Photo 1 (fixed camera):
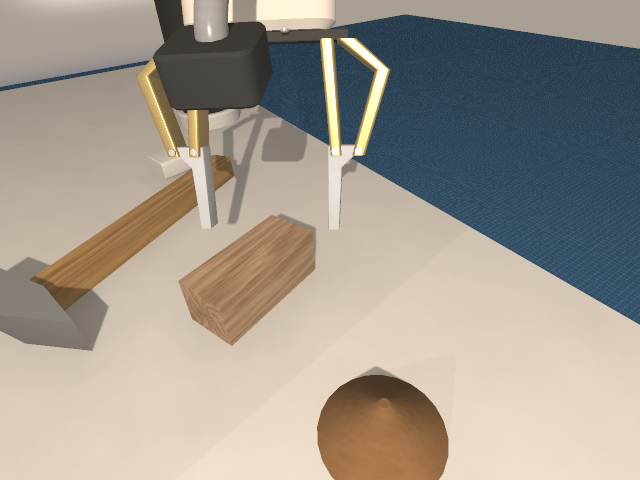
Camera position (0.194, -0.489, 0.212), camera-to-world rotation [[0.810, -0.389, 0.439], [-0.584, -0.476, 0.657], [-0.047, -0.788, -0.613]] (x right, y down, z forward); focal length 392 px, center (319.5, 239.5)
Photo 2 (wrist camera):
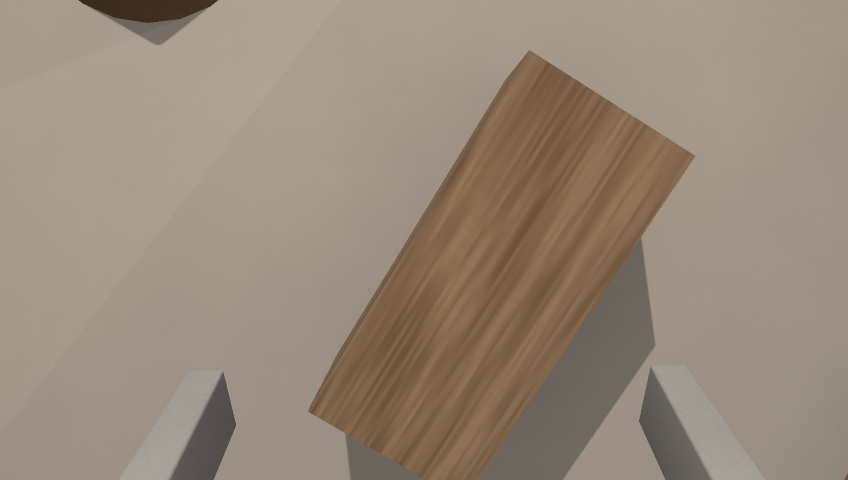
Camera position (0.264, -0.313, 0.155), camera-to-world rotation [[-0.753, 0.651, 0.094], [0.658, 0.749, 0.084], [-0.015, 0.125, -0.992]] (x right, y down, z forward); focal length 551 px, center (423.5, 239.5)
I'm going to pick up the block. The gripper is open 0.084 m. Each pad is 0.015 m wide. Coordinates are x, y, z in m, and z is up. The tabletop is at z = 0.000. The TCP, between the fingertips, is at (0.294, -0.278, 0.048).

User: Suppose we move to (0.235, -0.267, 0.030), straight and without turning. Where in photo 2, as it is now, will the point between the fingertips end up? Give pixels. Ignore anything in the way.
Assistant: (660, 238)

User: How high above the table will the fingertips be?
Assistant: 0.030 m

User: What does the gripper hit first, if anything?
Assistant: The block

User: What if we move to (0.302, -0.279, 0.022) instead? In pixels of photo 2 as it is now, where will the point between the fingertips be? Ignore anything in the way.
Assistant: (406, 373)

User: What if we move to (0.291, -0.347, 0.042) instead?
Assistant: (223, 129)

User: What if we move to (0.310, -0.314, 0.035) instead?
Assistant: (275, 302)

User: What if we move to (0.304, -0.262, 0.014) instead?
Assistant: (445, 413)

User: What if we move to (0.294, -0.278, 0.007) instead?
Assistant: (434, 336)
